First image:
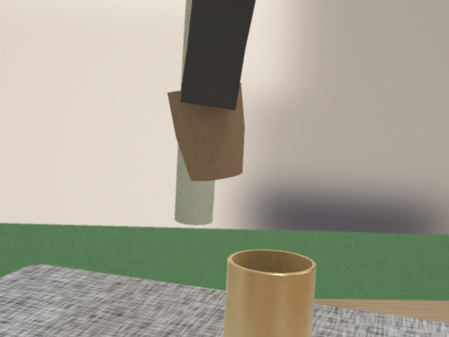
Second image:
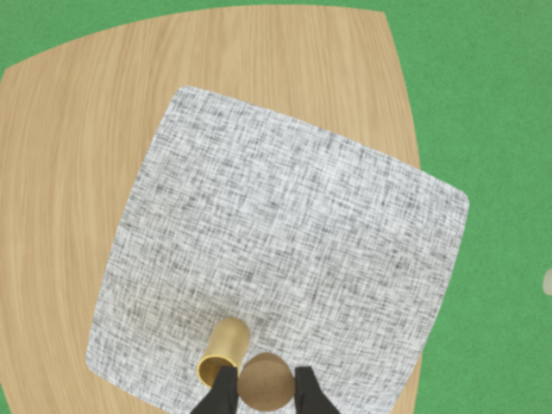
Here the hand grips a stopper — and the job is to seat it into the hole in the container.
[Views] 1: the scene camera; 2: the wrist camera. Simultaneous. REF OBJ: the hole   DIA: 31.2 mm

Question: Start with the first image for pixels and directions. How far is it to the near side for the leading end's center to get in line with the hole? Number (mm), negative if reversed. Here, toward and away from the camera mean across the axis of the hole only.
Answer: 37

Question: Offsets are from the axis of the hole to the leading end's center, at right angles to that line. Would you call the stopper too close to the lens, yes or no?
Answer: No

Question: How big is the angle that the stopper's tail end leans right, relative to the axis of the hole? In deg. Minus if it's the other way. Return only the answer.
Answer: -11

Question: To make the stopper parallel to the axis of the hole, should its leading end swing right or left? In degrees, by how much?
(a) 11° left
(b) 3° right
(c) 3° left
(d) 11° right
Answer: a

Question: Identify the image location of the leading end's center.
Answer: (216, 175)

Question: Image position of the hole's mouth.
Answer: (271, 261)

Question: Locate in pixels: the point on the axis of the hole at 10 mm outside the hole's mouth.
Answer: (273, 235)

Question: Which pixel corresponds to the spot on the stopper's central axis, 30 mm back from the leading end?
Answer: (206, 107)

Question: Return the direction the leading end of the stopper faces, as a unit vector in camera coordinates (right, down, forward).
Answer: [0.13, 0.98, 0.15]

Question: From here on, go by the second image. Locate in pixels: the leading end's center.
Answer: (266, 367)

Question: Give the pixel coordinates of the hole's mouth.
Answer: (217, 373)

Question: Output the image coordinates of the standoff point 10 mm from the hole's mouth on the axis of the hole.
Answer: (215, 379)

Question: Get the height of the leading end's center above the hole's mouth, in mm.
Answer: 27 mm

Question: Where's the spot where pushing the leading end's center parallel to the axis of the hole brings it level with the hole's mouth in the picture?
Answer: (266, 352)

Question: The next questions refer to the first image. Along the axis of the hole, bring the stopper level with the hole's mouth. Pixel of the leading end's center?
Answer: (213, 235)

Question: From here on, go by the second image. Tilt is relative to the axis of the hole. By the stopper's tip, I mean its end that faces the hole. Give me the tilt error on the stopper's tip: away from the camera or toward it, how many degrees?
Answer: Away from the camera, 10°

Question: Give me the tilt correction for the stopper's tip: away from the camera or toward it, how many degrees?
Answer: Toward the camera, 10°
